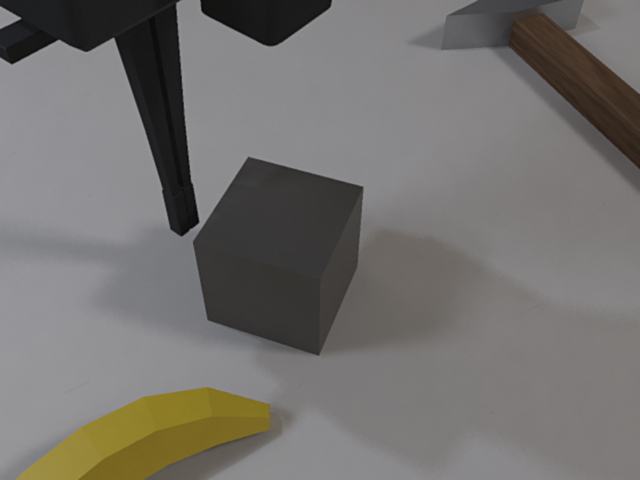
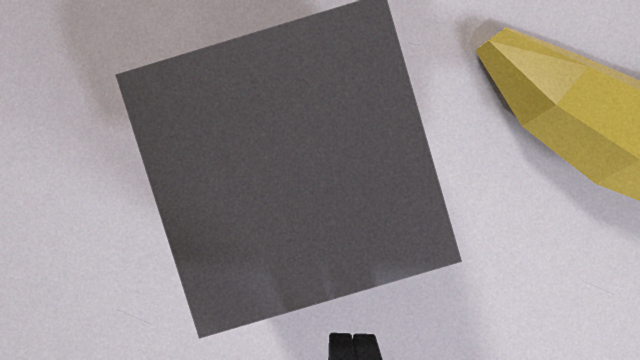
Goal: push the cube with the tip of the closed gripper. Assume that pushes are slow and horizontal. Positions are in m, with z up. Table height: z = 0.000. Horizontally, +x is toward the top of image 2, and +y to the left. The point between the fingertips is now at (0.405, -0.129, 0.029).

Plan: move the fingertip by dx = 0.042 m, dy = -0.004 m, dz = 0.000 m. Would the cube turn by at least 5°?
Yes

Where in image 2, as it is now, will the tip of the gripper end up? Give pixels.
(366, 193)

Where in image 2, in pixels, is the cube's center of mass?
(297, 165)
